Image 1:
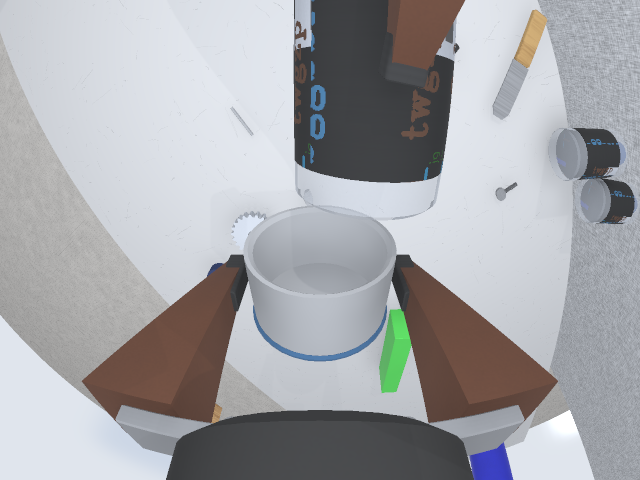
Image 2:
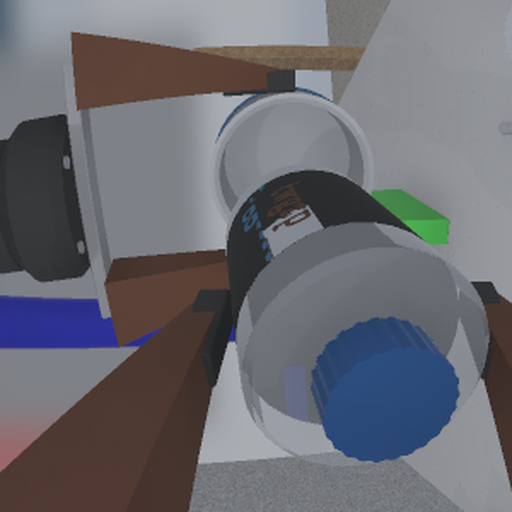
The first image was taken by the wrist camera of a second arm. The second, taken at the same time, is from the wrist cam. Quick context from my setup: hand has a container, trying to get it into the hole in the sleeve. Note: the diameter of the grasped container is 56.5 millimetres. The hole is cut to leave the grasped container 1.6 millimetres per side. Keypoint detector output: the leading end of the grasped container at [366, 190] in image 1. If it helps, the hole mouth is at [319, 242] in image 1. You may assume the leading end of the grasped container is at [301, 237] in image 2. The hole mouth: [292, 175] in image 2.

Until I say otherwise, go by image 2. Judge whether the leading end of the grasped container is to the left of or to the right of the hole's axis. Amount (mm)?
1.1 mm right
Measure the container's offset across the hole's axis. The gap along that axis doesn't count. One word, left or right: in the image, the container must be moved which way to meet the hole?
left
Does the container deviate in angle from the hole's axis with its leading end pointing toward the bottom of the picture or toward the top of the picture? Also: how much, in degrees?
1° up
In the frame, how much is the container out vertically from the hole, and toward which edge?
18.4 mm, toward the bottom edge
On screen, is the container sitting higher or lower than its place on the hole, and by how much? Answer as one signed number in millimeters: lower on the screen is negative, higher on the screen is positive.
-18.4 mm
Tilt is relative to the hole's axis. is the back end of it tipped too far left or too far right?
right
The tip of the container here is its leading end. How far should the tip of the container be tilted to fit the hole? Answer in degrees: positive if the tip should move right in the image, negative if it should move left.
+5°
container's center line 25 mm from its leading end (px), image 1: [370, 129]
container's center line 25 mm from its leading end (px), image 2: [314, 262]
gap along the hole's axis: 24.9 mm
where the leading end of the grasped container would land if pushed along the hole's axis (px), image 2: [296, 219]
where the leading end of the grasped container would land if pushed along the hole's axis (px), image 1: [361, 241]
